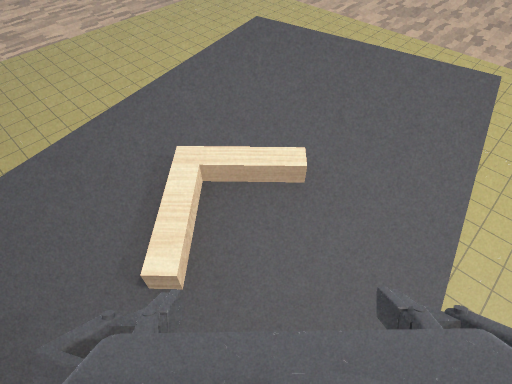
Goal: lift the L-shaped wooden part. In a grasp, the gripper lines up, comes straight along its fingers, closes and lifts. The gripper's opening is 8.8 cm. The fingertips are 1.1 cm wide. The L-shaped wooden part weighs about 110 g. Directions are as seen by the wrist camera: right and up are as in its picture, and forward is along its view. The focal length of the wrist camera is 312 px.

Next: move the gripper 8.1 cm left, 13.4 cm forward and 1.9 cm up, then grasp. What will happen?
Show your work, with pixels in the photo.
Open fingertips: [126, 228] and [226, 227]
Their height above the table: 1.8 cm
Way in: clear.
The fingers overlap it by 1.5 cm from their tips.
Width at the pads: 2.7 cm
Once gripped, the pads press on it head-on.
Weight: about 110 g
Center of mass: [213, 188]
The pads can hold that.
Answer: It's held firmly, and lifts cleanly.
